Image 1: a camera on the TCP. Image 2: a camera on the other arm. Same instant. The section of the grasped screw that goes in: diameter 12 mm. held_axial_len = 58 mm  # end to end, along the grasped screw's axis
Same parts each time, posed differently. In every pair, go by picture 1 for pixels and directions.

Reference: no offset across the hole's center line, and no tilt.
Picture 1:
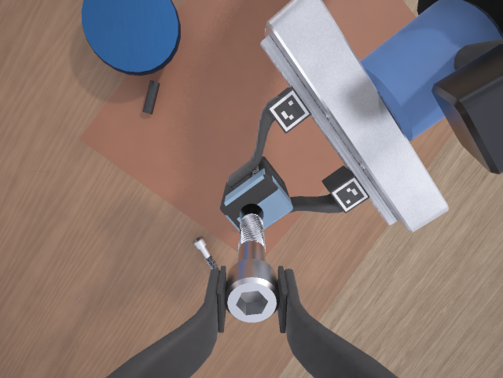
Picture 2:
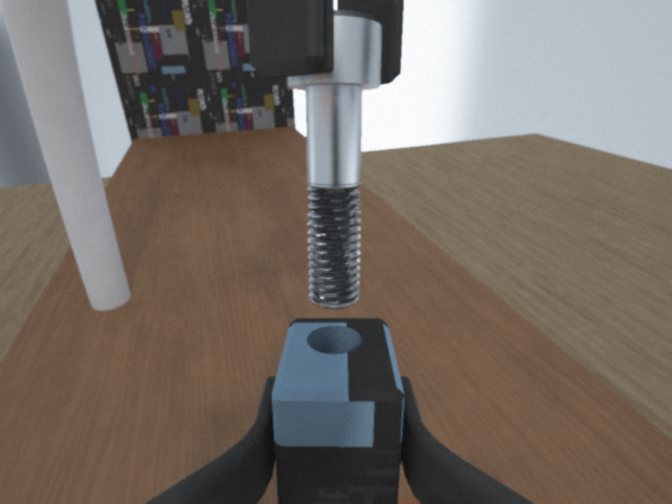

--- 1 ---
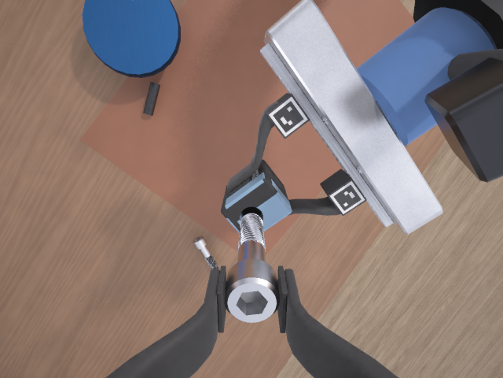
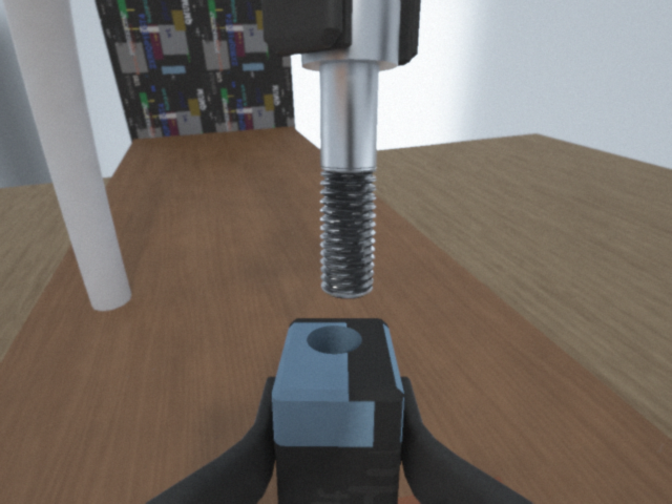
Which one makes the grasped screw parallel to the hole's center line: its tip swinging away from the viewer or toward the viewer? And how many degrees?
0°
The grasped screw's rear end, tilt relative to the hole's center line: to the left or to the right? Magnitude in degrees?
0°
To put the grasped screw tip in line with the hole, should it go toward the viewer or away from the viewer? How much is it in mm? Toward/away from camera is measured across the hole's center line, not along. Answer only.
4 mm away
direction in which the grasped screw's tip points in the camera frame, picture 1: [0.00, -0.33, 0.94]
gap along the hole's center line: 14 mm

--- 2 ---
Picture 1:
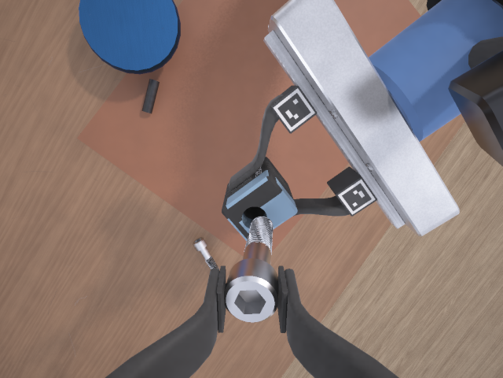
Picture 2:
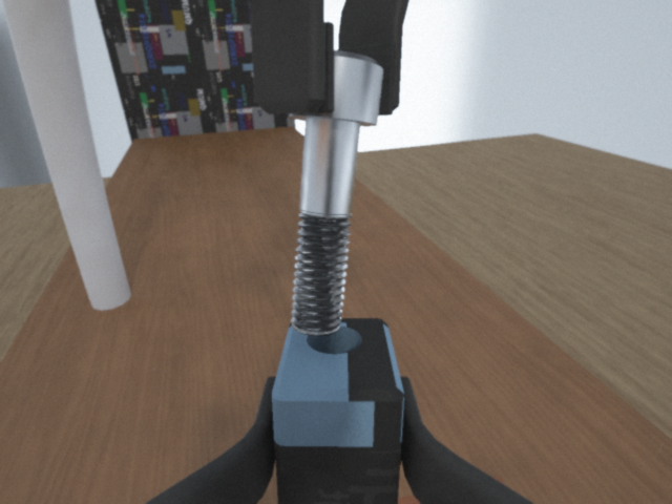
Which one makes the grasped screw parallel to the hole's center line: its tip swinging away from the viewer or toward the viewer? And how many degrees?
2° toward
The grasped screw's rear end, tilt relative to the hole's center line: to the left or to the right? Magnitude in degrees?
6° left
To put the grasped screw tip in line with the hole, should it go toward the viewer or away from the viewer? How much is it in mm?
3 mm toward
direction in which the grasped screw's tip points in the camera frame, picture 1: [0.10, -0.30, 0.95]
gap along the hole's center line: 4 mm

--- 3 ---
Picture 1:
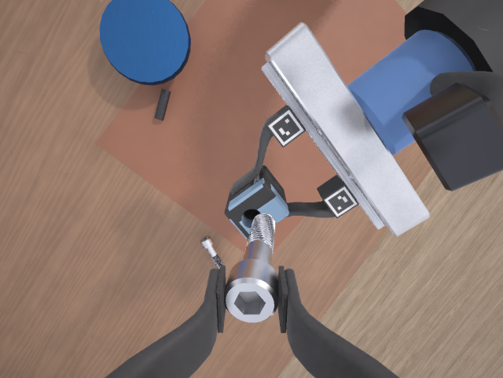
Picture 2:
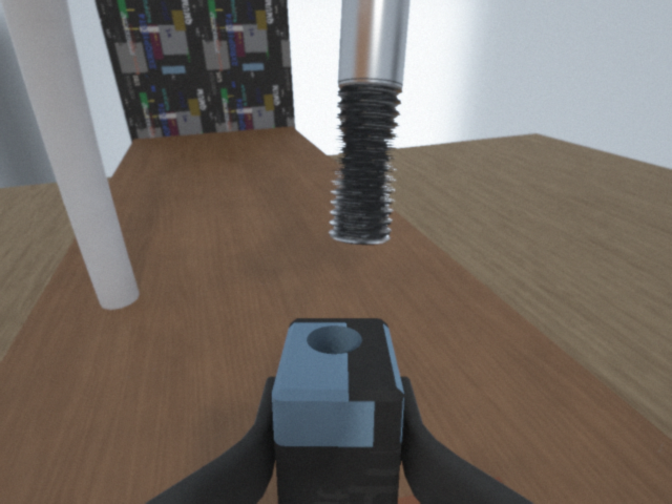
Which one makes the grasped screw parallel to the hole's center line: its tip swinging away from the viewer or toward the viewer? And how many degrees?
0°
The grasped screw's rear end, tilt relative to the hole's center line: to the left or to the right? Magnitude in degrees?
5° left
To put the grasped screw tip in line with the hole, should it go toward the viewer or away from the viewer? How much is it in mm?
12 mm away
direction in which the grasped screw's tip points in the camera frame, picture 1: [0.12, -0.33, 0.93]
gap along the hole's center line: 29 mm

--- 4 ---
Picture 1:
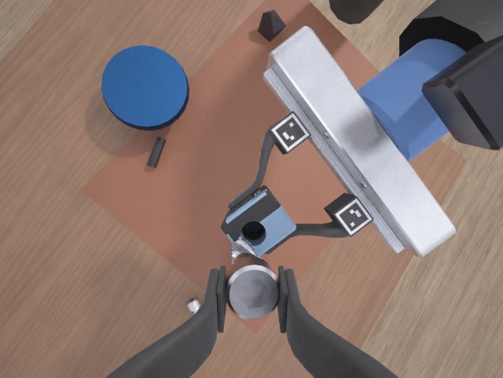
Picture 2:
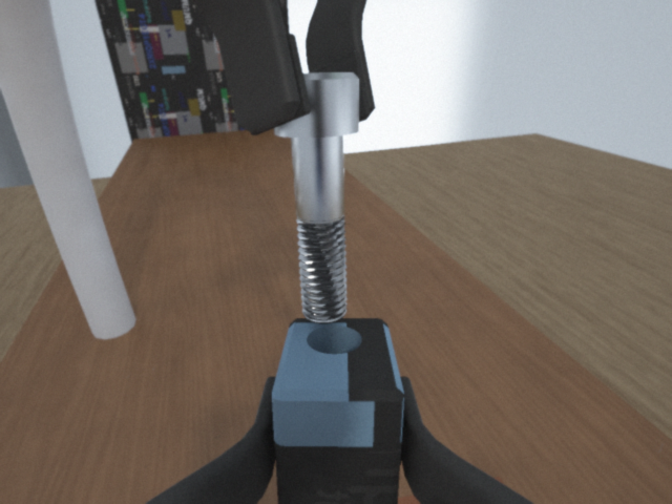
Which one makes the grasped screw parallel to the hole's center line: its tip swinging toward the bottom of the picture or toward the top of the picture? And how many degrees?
2° up
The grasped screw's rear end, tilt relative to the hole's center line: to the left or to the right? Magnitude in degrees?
6° right
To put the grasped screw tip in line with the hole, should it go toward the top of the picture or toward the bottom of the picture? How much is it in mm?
8 mm up
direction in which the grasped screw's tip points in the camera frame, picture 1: [-0.10, -0.03, 0.99]
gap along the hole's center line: 2 mm
